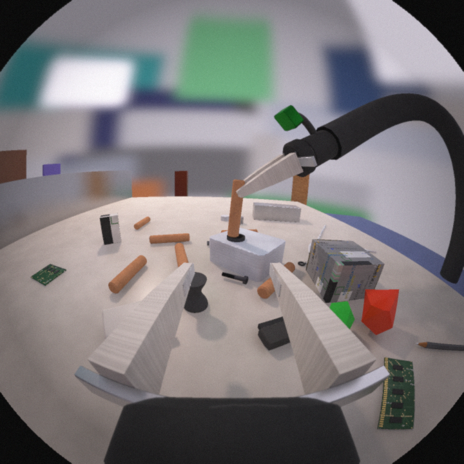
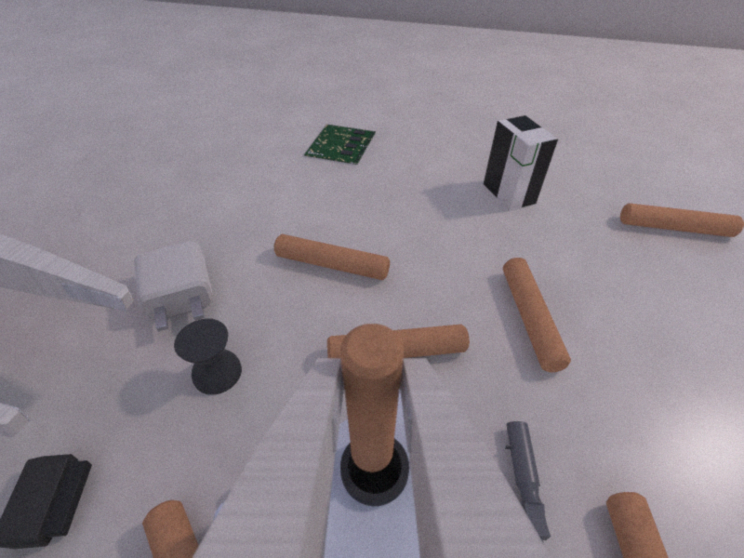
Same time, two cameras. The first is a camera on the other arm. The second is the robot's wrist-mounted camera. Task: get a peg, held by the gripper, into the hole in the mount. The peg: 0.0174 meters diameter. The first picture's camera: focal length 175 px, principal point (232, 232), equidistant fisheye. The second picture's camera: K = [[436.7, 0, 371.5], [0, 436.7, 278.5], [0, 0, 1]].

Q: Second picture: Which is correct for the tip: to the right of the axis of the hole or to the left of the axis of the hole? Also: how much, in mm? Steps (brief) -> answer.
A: Tip at (372, 451), hole at (374, 465)
Gap along the axis ≈ 0.6 mm
Pushed straight in, it lands at (371, 452)
Its miss has a component of 3.1 px to the left
Scale that way ≈ 2.39 px/mm
Offset = 3.1 / 2.39 = 1.3 mm
Final answer: 1.3 mm left
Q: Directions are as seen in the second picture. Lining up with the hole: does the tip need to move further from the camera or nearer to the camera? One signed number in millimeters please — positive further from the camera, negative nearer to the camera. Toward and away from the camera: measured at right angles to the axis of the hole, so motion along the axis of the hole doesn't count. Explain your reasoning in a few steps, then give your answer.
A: The second picture: tip at (372, 451), hole at (374, 465)
The first picture: tip at (232, 236), hole at (236, 236)
Let g be the gap along the axis, d the offset away from the second picture's camera, and s the offset to the right in the second picture
s ≈ -1.3 mm
In the second picture it looks 5.2 mm out along the axis: 0.35 g + 0.94 d + 0.01 s = 5.2
In the first picture it looks -0.3 mm out along the axis: 0.94 g - 0.09 d + 0.32 s = -0.3
Solving: g = 0.6 mm, d = 5.3 mm
Final answer: -5.3
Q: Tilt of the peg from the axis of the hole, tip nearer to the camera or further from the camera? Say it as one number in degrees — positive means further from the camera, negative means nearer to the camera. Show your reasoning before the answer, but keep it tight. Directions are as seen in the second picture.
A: Tip at (372, 451)
50 mm back along its center line: (372, 401)
If it were straight, that would be at (372, 392)
The difference has a component of 8.9 px nearer to the camera
At about 2.72 px/mm, that's 8.9 / 2.72 = 3.3 mm
Its rear end leans asin(3.3 / 50) = 4° that way, so its tip points further from the camera
Final answer: 4
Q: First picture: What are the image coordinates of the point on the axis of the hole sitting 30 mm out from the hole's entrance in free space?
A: (236, 217)
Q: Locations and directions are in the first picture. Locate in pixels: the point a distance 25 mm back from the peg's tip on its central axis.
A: (234, 220)
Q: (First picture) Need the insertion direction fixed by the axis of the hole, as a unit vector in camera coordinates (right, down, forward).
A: [-0.04, 0.95, 0.31]
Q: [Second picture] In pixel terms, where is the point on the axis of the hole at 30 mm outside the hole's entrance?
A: (375, 434)
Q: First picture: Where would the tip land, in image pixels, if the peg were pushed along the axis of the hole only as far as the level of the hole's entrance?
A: (232, 236)
